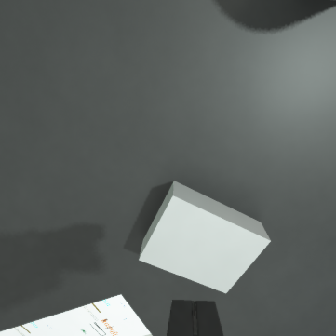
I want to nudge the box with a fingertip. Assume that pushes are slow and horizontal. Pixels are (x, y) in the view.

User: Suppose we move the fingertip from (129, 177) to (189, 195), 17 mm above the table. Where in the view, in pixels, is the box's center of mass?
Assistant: (201, 240)

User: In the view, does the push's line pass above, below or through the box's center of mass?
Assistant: Above it

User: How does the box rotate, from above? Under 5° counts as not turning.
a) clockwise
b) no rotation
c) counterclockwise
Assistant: a
